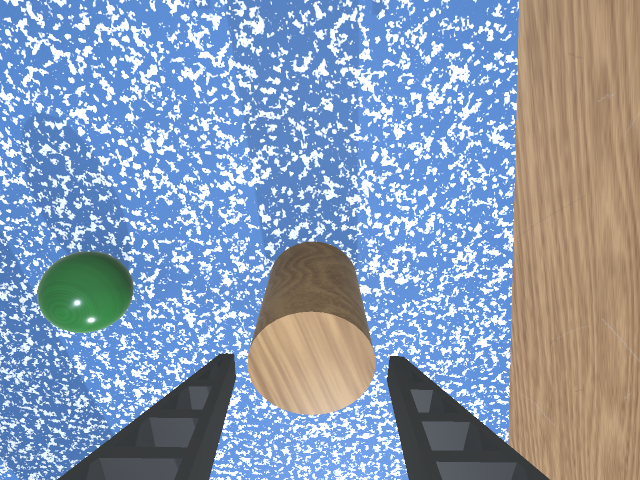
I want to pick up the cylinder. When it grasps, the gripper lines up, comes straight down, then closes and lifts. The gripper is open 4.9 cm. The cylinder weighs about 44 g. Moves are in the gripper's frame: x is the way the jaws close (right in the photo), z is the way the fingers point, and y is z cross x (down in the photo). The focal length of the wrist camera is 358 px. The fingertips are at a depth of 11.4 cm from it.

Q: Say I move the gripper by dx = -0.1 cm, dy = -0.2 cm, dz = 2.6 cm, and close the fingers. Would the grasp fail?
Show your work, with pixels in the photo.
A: Open fingertips: (246, 315) and (373, 317)
Their height above the table: 2.9 cm
Way in: clear.
The fingers overlap it by 2.7 cm from their tips.
Width at the pads: 3.9 cm
Once gripped, the pads press on it head-on.
Weight: about 44 g
Center of mass: (312, 316), 0.1 cm horizontally from the middle of where it's gripped
The pads can hold that.
Answer: No

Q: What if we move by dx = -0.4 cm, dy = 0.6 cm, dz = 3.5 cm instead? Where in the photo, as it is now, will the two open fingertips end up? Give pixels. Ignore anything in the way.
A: (244, 319) and (361, 321)

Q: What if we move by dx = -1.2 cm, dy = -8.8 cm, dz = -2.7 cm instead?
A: (90, 40) and (396, 49)

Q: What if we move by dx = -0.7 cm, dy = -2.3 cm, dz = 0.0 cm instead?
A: (205, 303) and (371, 306)

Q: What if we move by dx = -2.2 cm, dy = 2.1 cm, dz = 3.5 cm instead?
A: (204, 348) and (318, 349)

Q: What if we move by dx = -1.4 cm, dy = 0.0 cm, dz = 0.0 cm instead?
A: (192, 365) and (346, 367)
